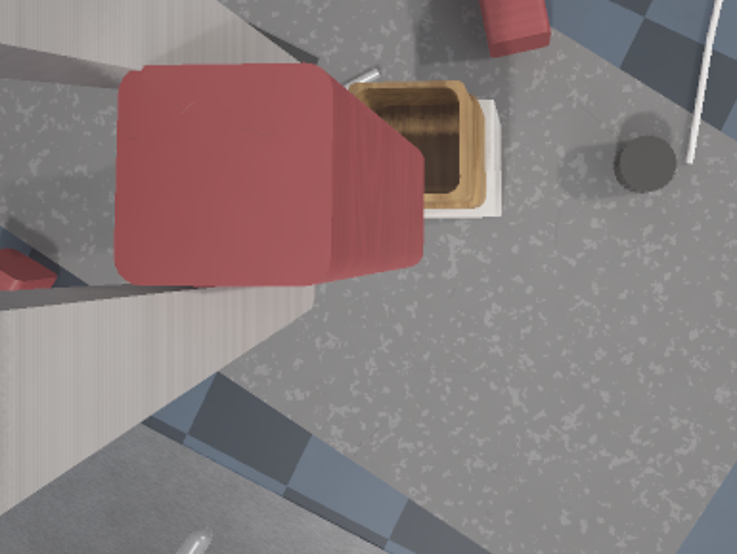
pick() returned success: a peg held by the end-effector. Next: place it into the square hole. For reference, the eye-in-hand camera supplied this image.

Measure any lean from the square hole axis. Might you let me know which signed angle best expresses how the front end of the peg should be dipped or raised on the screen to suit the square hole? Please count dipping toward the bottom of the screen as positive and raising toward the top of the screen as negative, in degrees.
-3°
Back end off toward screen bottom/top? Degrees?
Toward screen top, 3°
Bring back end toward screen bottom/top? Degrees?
Toward screen bottom, 3°
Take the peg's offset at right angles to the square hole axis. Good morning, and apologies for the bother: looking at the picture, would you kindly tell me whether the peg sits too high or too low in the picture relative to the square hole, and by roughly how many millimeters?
Too low, by 19 mm
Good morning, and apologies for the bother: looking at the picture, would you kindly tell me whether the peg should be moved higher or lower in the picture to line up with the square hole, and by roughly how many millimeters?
Higher, by 19 mm
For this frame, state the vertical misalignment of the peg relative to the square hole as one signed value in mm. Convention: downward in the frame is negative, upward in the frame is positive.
-19 mm
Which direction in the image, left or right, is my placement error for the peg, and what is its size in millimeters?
Left, 5 mm
